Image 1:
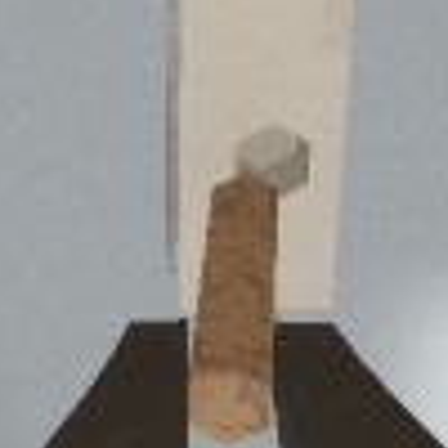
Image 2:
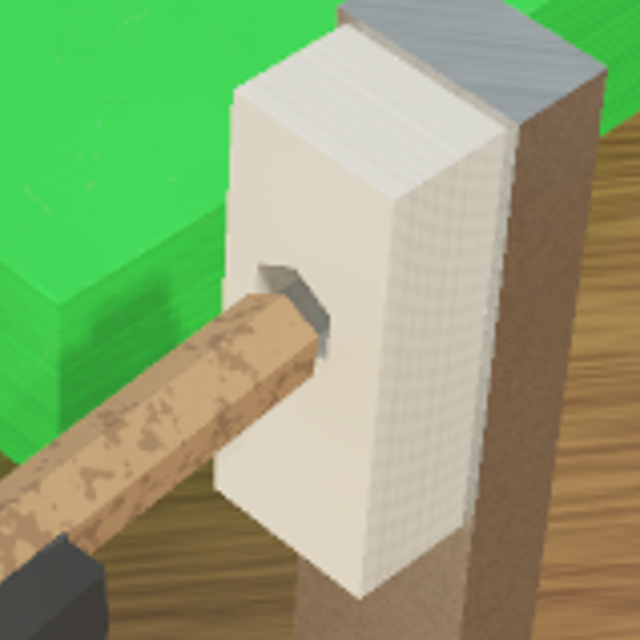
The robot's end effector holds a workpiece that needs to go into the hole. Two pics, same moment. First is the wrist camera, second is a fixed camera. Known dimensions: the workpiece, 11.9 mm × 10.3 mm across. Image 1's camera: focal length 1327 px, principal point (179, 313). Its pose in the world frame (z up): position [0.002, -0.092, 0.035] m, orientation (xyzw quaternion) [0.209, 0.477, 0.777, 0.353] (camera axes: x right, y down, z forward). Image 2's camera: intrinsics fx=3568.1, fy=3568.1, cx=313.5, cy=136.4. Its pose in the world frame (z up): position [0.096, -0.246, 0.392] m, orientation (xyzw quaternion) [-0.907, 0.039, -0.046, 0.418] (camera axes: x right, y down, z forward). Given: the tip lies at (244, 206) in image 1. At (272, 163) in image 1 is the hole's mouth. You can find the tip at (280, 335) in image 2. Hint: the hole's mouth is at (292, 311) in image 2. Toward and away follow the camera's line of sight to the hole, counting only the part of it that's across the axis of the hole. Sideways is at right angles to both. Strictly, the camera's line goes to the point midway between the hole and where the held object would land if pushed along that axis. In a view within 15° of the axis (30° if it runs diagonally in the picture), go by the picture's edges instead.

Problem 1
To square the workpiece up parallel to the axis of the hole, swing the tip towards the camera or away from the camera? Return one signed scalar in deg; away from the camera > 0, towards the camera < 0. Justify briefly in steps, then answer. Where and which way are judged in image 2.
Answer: If it were straight, the workpiece would be seen about 58° from end-on
It's seen about 51° from end-on
Its back end leans 58 - 51 = 7° towards the camera, so its tip points away from the camera
So: -7
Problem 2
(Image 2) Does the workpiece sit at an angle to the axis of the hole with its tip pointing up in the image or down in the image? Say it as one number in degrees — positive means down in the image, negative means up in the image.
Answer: -4
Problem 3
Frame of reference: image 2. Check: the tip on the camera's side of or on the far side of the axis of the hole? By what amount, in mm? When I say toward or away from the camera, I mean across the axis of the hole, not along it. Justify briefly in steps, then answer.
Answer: Image 2: tip at (280, 335), hole at (292, 311)
Image 1: tip at (244, 206), hole at (272, 163)
Let g be the gap along the axis, d the offset away from image 2's camera, and s the offset downward in image 2
s ≈ 1.5 mm
In image 2 it looks 2.6 mm out along the axis: 0.84 g + 0.54 d = 2.6
In image 1 it looks -6.1 mm across the axis (right is positive): 0.81 d - 0.58 s = -6.1
Solving: g = 7.2 mm, d = -6.5 mm
So: Camera's side, 6.5 mm
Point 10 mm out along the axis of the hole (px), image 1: (279, 187)
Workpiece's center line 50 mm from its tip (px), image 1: (230, 384)
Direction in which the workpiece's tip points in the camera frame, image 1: [0.08, -0.51, 0.86]
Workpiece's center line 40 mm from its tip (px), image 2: (47, 516)
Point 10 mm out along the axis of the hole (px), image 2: (230, 351)
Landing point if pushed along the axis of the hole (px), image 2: (324, 306)
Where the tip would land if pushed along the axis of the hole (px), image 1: (240, 189)
